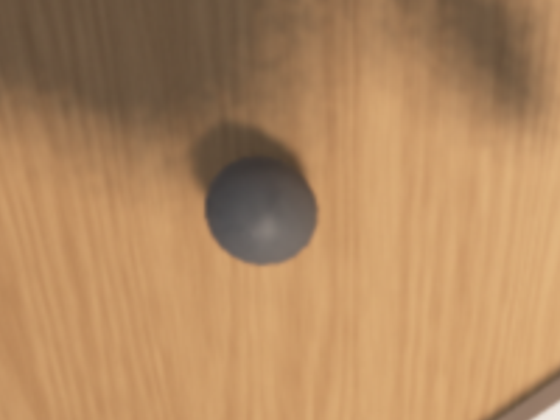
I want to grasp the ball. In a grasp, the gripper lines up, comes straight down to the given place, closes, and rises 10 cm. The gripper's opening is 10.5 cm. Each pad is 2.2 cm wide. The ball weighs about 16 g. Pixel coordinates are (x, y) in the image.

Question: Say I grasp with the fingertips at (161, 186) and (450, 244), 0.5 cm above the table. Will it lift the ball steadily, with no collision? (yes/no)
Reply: yes
